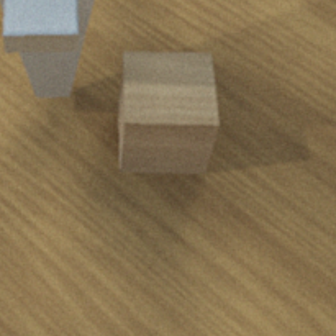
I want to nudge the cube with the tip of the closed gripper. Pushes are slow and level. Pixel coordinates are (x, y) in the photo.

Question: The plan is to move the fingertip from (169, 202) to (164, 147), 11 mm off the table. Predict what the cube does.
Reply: It slides along with almost no turn.
